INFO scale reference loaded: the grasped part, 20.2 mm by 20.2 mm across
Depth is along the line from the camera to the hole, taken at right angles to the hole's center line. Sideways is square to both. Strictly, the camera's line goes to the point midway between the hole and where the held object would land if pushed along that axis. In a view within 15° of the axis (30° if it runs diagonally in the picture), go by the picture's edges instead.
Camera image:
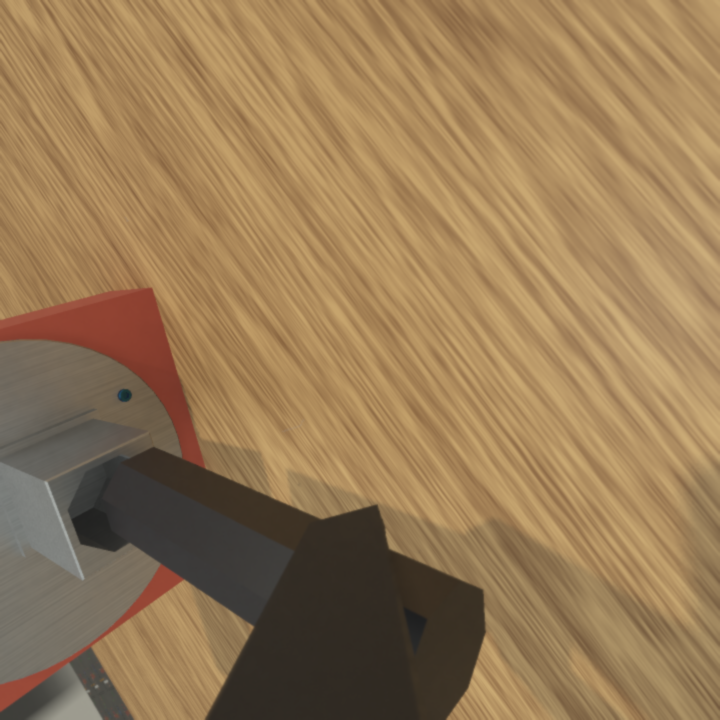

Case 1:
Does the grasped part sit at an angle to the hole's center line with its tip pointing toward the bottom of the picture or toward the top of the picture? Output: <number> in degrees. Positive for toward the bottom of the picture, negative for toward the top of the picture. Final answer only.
-5

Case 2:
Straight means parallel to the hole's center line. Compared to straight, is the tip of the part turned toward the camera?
Yes

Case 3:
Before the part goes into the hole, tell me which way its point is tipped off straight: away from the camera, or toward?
Toward

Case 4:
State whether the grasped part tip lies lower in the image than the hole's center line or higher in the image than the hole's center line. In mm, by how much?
4.6 mm higher
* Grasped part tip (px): (147, 492)
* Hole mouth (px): (118, 503)
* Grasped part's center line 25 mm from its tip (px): (210, 526)
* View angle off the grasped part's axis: 35°
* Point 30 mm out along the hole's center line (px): (188, 531)
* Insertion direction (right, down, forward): [-0.76, -0.04, 0.65]
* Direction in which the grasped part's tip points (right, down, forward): [-0.76, -0.13, 0.64]
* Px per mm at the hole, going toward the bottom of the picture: 4.5
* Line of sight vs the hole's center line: 30°
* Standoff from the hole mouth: 9.3 mm
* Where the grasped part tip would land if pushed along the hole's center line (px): (127, 485)
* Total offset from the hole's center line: 4.6 mm
